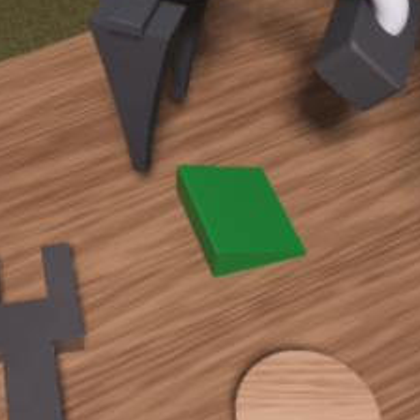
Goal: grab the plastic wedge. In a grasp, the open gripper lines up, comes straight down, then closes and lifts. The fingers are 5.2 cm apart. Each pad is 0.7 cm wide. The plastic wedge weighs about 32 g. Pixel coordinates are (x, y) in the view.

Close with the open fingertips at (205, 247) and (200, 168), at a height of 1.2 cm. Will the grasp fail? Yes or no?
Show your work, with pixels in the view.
Way in: a finger hits the plastic wedge at (213, 246).
Answer: Yes
